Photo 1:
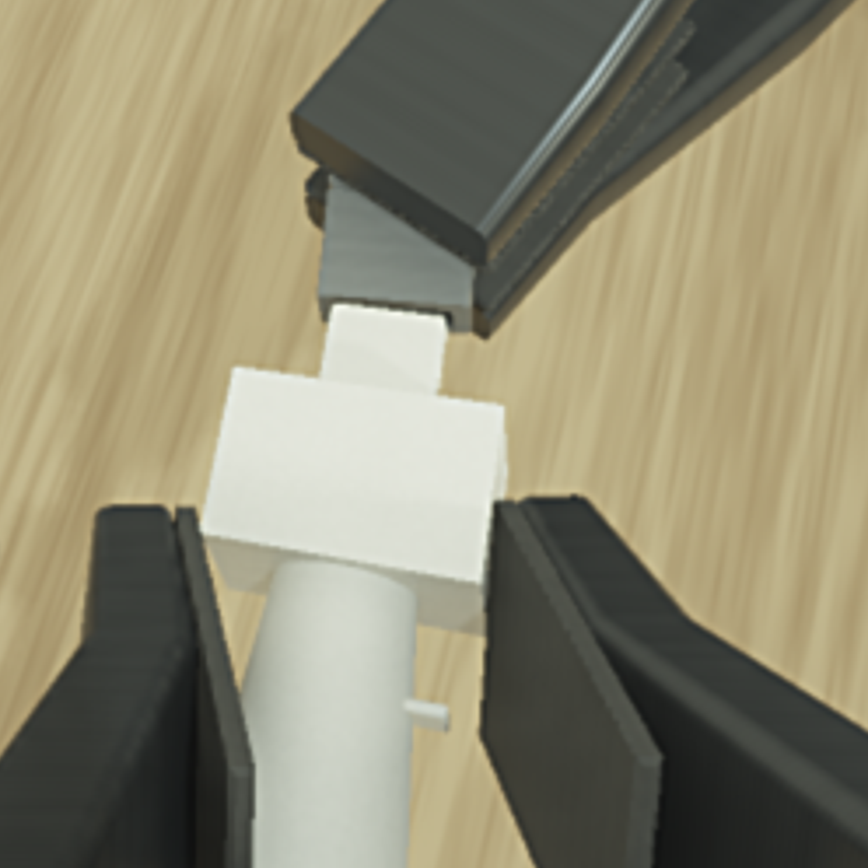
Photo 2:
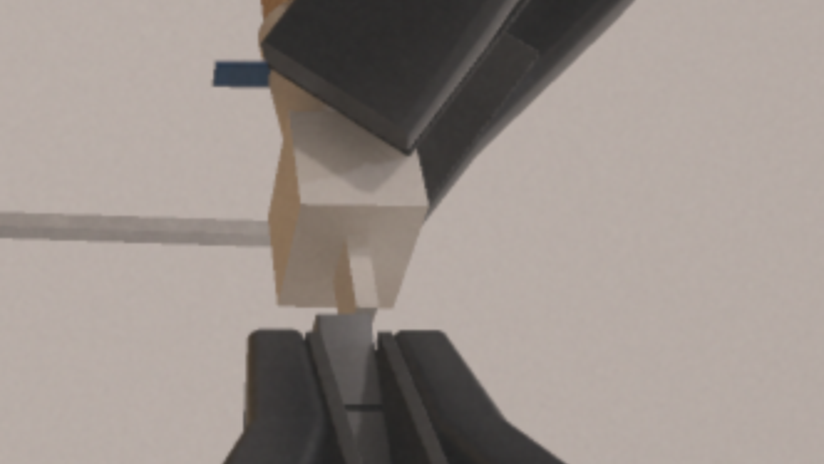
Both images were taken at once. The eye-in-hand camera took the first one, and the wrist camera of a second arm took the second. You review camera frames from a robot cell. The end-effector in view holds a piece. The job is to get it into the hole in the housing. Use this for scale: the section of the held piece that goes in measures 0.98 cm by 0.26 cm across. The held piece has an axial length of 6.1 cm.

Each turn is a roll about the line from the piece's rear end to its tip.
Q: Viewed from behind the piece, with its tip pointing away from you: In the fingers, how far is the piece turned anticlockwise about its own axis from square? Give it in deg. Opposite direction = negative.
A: 15
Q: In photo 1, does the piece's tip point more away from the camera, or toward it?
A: Away
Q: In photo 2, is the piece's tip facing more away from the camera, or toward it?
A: Toward
